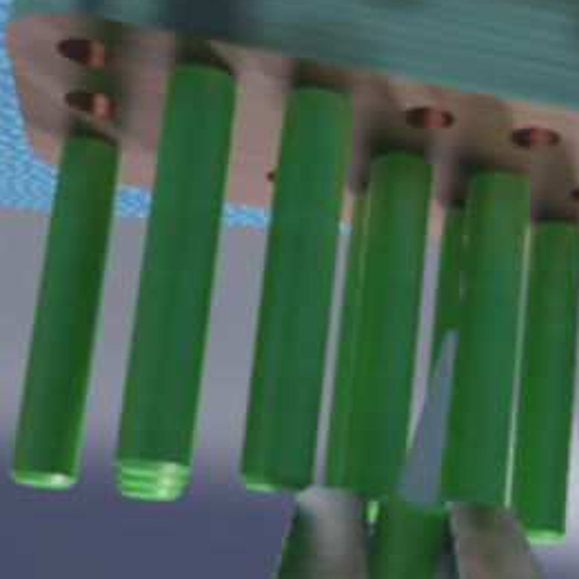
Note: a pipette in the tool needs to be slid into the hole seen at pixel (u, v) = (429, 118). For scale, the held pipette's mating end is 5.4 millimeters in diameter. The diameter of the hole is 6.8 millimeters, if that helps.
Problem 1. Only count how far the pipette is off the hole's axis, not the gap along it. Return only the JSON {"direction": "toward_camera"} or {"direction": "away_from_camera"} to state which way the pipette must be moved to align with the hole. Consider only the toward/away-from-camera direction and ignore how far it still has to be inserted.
{"direction": "away_from_camera"}
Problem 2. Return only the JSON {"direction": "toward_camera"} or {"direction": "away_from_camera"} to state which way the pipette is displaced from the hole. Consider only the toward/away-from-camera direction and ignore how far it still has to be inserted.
{"direction": "toward_camera"}
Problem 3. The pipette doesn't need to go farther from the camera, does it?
Yes, it does.
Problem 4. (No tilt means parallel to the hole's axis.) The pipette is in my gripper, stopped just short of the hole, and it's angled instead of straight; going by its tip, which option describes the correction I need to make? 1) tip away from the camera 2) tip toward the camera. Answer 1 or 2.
1
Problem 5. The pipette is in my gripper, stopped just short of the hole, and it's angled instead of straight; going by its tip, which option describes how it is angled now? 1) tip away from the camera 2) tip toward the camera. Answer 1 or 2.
2
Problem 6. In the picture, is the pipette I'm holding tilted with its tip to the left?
No
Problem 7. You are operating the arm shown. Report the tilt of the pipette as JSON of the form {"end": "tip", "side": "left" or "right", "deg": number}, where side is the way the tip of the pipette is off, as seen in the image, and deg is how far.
{"end": "tip", "side": "right", "deg": 7}
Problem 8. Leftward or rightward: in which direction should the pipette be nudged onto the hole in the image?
Leftward
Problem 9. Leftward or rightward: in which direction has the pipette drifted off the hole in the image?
Rightward
